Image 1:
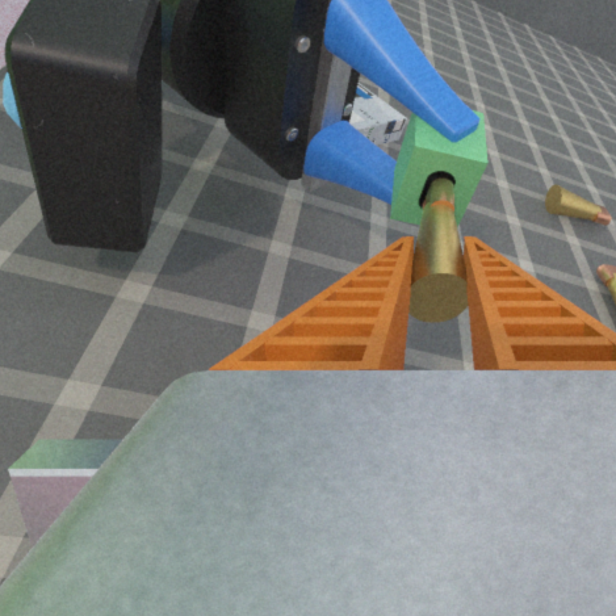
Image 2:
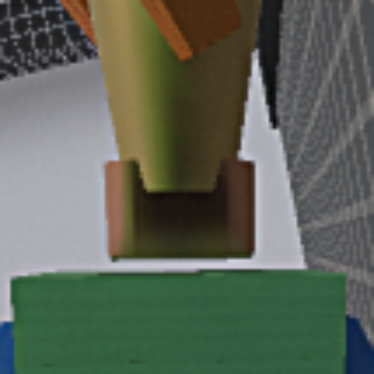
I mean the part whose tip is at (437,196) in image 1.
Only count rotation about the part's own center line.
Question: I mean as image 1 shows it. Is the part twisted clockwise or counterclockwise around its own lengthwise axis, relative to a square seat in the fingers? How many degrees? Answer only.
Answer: clockwise, 17°
